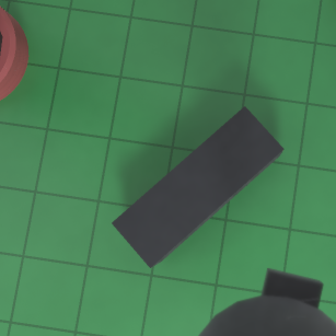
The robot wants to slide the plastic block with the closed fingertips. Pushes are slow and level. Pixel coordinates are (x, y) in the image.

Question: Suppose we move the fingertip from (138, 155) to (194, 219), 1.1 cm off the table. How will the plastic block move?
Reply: It slides, and turns counterclockwise by about 35° (seen from above).
